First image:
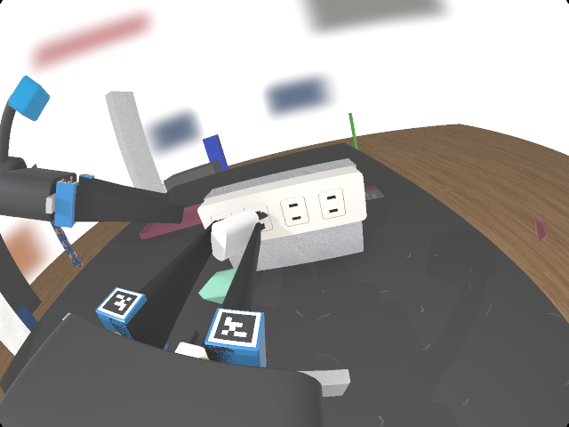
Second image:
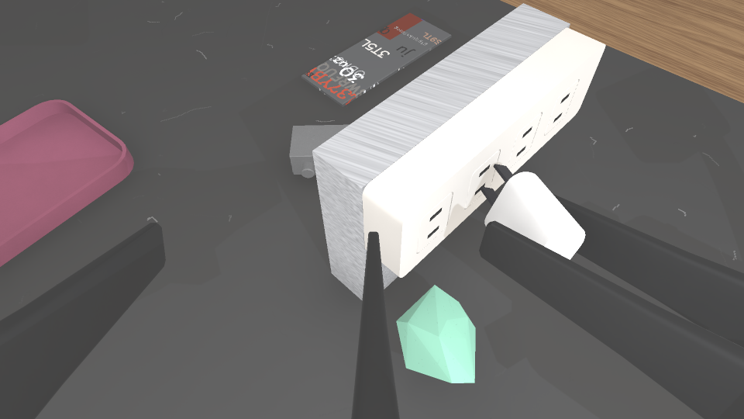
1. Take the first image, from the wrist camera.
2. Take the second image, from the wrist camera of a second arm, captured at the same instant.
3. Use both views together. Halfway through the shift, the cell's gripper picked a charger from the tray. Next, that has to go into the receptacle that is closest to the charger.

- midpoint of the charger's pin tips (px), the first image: (264, 220)
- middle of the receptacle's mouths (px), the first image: (258, 219)
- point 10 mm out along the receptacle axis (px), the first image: (256, 224)
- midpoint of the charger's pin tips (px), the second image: (492, 177)
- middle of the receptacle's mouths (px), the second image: (482, 180)
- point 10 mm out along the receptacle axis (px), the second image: (500, 192)
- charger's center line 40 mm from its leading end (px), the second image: (536, 235)
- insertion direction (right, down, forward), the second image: [-0.71, -0.55, 0.43]
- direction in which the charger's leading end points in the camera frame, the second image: [-0.25, -0.62, 0.74]
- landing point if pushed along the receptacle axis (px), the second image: (489, 174)
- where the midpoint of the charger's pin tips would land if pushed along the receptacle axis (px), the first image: (264, 218)
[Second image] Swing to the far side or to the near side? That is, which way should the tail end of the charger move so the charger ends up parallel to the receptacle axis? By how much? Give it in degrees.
far side, 30 degrees
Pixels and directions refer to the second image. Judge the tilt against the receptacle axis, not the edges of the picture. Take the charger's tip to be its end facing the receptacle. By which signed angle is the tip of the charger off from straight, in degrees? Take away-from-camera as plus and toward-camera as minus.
+30°
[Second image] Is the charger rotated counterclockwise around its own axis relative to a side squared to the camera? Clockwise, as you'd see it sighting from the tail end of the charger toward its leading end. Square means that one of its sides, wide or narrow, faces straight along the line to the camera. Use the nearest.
yes
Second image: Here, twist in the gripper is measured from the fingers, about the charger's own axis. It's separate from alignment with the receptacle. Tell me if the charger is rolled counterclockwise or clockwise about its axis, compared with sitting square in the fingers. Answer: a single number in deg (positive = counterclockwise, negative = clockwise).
-14
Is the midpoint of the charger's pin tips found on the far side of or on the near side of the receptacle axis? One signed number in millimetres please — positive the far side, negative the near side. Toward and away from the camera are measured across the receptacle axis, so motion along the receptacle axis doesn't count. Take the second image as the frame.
4.0
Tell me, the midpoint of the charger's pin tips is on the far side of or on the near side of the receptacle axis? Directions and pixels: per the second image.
far side
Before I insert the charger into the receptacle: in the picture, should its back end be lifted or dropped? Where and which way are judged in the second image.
Lifted
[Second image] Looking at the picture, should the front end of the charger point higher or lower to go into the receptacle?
lower
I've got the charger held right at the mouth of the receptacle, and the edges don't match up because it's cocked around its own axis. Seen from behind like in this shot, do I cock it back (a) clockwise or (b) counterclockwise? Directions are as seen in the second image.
b
